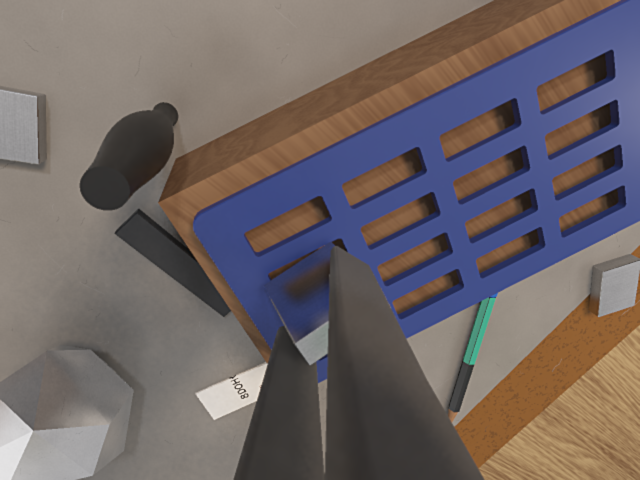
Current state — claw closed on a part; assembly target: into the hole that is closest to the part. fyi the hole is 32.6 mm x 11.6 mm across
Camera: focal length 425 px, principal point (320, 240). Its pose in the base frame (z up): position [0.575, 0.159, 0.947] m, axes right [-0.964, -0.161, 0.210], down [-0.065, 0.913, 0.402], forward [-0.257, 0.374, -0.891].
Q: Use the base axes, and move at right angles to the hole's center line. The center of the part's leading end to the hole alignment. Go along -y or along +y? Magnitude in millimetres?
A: -y, 0.8 mm

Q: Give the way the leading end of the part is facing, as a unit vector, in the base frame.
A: [0.13, 0.08, -0.99]

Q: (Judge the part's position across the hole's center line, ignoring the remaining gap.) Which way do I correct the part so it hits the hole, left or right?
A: right

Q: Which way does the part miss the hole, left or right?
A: left

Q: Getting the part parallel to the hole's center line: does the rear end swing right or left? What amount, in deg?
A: left, 9°

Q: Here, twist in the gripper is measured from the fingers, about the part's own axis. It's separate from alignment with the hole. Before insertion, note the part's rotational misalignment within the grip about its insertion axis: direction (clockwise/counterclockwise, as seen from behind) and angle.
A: Clockwise, 31°

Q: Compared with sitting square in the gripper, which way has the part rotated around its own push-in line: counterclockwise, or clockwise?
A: It has rotated clockwise, by 31 degrees.

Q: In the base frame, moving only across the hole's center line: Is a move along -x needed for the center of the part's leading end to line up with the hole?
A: yes

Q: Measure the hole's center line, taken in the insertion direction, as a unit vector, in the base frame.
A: [0.00, 0.00, -1.00]
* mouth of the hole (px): (309, 267)
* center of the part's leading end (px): (303, 272)
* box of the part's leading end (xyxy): [262, 240, 341, 304]
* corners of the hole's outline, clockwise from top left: (266, 274), (341, 236), (351, 260), (279, 296)
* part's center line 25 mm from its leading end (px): (326, 302)
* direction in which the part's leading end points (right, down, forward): [-0.34, -0.33, 0.88]
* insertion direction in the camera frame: [-0.21, -0.40, 0.89]
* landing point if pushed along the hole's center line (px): (301, 268)
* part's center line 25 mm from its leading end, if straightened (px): (316, 307)
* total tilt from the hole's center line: 9°
